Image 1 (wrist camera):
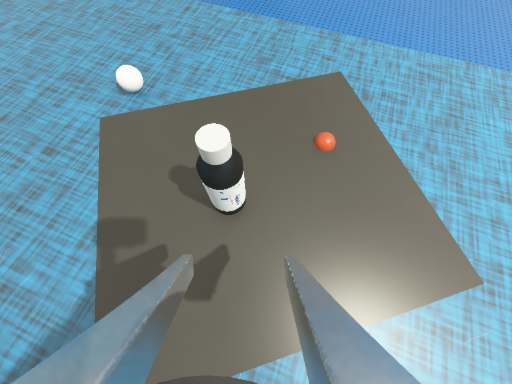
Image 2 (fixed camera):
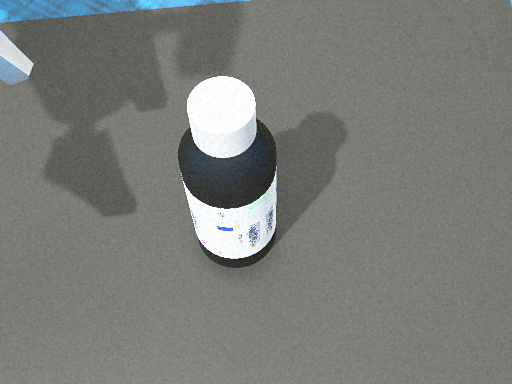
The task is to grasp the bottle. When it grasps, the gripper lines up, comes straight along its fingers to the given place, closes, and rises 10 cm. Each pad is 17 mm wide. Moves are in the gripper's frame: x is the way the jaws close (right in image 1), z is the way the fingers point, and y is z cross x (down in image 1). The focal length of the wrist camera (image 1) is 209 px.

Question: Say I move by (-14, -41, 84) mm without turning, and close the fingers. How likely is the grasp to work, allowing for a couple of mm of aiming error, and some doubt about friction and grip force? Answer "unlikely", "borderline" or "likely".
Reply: borderline
